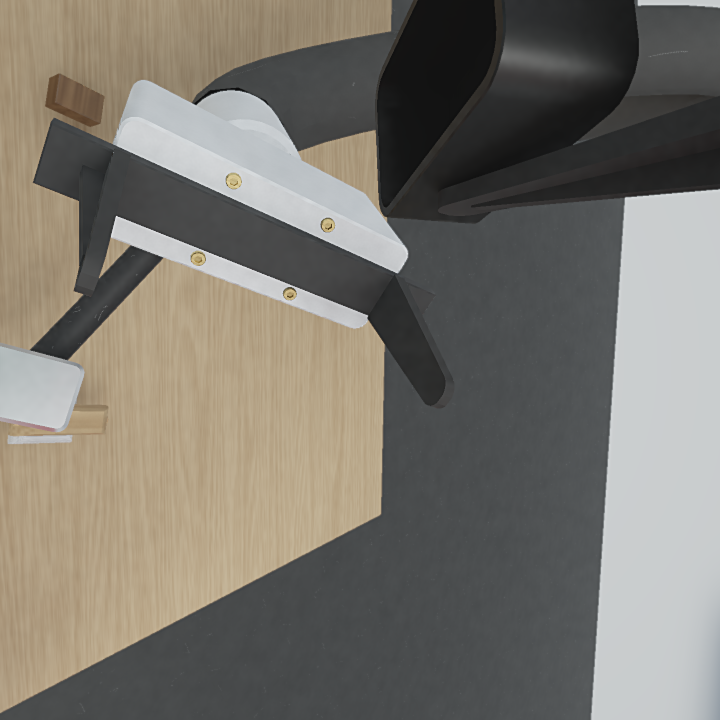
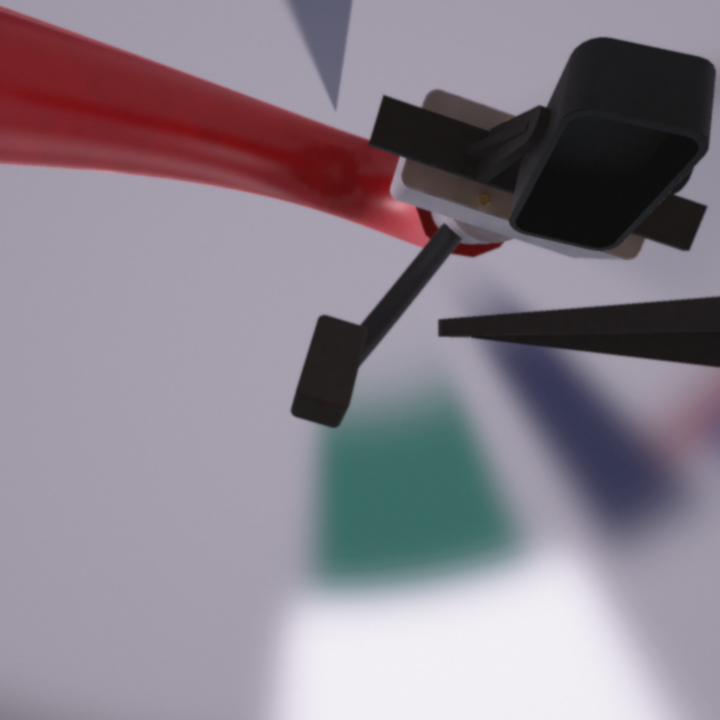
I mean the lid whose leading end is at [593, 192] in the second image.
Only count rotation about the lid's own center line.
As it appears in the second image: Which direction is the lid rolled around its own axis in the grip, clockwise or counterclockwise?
Counterclockwise

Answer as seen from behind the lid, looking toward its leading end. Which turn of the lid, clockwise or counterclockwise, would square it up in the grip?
Counterclockwise

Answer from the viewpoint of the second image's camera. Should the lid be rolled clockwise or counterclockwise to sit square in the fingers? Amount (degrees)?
Clockwise, 8 degrees

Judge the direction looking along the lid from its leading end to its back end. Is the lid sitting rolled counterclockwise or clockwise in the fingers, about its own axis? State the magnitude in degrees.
Counterclockwise, 8 degrees
